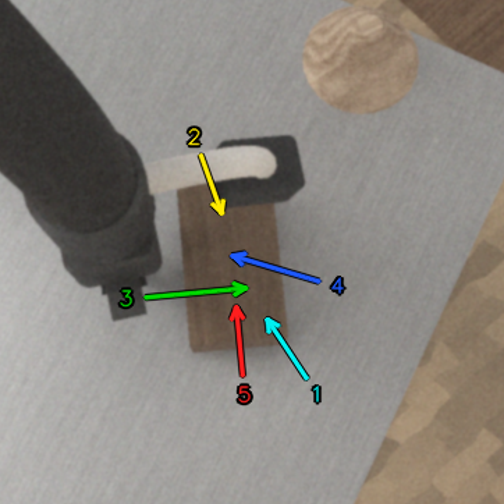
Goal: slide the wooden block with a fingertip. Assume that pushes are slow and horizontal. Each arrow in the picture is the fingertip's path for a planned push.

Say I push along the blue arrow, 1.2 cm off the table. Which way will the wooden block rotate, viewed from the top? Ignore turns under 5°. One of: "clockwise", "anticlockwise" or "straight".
anticlockwise
